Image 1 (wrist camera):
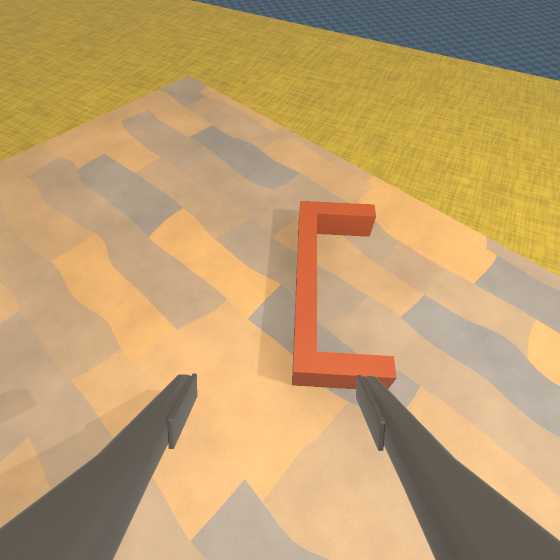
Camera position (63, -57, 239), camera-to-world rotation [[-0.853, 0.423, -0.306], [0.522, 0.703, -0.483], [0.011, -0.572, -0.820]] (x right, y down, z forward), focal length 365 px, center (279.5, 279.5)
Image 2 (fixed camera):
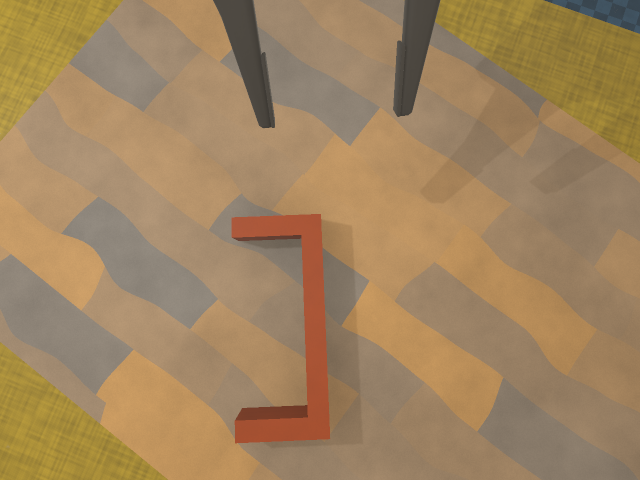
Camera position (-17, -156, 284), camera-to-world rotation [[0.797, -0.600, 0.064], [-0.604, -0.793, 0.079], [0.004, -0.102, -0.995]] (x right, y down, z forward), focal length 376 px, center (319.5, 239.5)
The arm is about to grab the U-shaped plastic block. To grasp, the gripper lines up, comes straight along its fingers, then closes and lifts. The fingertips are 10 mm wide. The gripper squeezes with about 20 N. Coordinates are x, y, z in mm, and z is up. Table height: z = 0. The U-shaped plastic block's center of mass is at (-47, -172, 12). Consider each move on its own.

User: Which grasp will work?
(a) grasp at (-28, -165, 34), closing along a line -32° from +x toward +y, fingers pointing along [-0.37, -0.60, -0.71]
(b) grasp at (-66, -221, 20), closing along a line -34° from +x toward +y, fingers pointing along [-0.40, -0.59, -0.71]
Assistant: (b)

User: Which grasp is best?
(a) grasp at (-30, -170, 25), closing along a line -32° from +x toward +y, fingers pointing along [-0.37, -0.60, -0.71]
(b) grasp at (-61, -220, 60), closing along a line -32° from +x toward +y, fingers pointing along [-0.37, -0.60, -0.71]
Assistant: (a)

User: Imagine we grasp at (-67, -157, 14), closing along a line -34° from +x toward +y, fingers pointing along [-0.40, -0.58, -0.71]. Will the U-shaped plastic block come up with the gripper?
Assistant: No

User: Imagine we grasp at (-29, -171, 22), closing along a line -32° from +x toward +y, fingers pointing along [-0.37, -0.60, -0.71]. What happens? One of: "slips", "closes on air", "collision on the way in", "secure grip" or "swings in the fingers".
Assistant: secure grip

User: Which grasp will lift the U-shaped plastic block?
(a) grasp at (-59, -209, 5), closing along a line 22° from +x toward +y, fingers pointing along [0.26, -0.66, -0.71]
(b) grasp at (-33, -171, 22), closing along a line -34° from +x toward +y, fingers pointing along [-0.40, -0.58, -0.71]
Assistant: (b)
